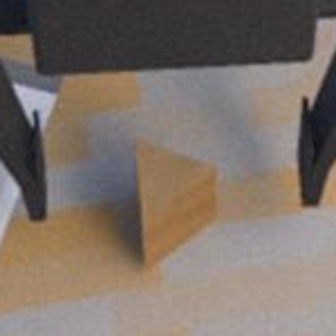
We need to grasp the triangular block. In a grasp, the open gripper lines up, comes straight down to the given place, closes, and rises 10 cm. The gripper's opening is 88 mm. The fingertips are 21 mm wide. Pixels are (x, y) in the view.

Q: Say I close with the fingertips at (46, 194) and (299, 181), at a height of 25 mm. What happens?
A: It's held firmly, and lifts cleanly.
